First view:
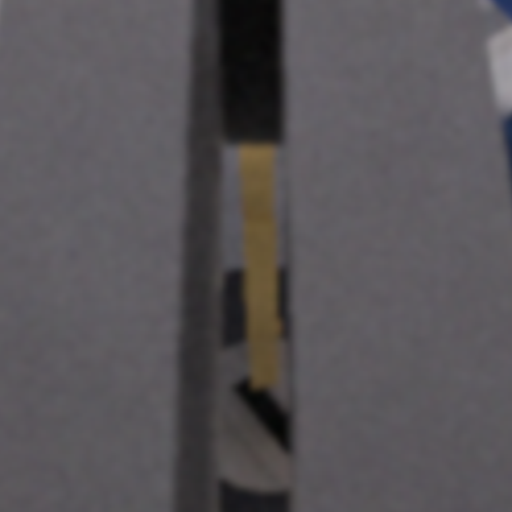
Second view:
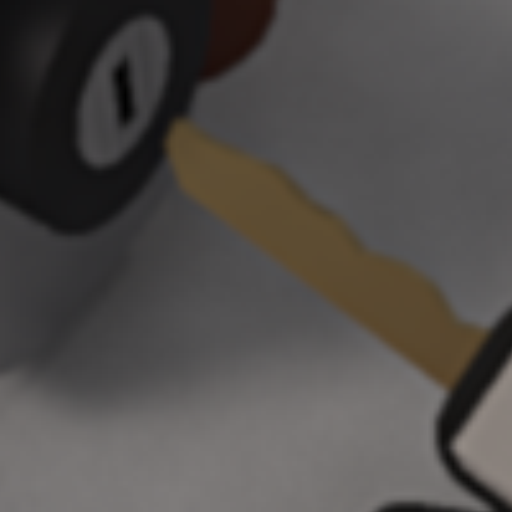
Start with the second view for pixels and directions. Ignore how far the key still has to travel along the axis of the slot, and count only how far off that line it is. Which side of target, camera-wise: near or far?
Far.

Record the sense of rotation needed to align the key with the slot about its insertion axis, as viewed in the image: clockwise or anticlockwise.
anticlockwise

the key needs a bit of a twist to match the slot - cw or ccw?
ccw

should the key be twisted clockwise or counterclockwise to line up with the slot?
counterclockwise

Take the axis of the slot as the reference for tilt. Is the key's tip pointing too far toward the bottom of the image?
No

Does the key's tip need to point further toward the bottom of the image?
Yes

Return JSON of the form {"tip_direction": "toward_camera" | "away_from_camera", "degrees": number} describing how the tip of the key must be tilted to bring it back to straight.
{"tip_direction": "away_from_camera", "degrees": 4}
